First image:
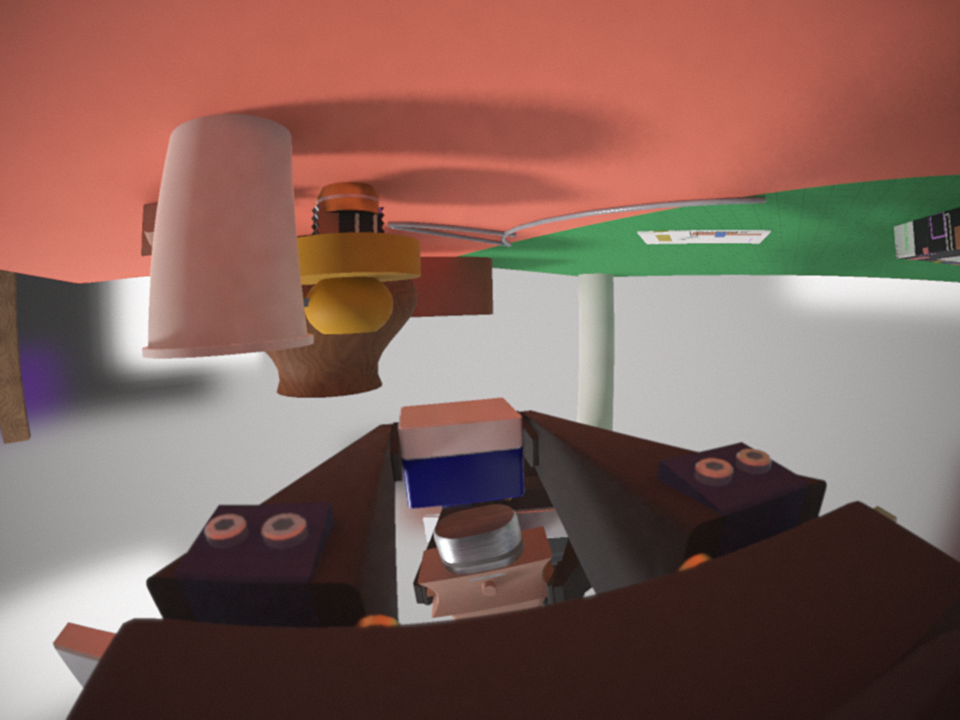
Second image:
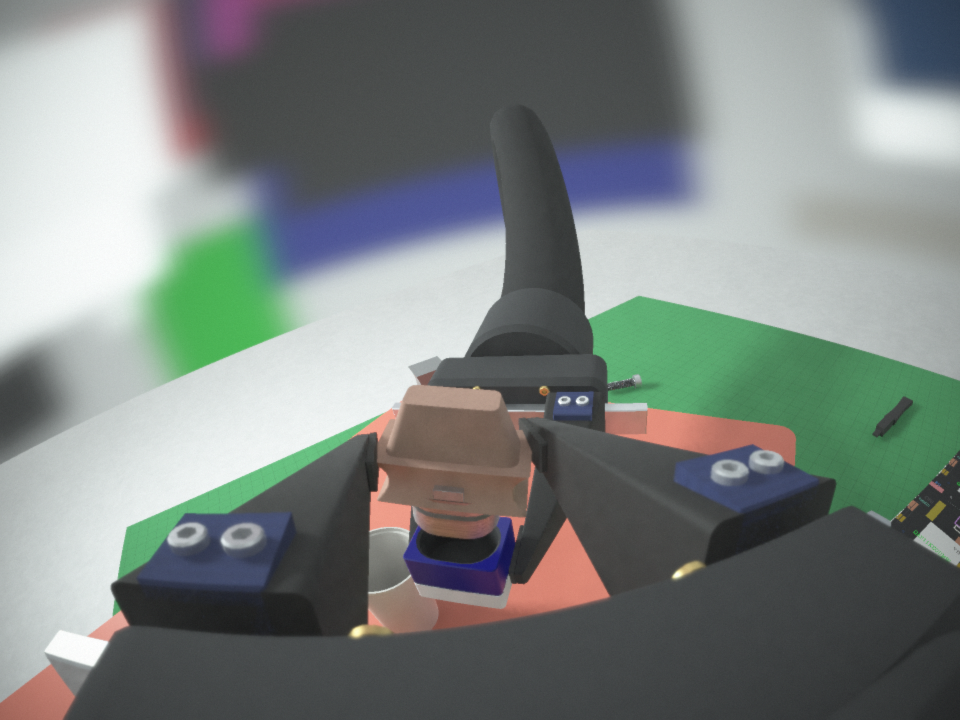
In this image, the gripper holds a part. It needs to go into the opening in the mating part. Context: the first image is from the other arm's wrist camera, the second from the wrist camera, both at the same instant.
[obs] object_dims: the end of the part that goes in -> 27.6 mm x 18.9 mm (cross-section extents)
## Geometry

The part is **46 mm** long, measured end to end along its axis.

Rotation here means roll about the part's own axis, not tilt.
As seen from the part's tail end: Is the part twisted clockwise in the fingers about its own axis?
yes
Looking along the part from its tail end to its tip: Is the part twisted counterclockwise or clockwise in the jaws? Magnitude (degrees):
clockwise, 18°
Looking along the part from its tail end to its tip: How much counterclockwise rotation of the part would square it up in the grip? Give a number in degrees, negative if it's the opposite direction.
+18
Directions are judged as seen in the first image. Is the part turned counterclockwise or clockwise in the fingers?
counterclockwise
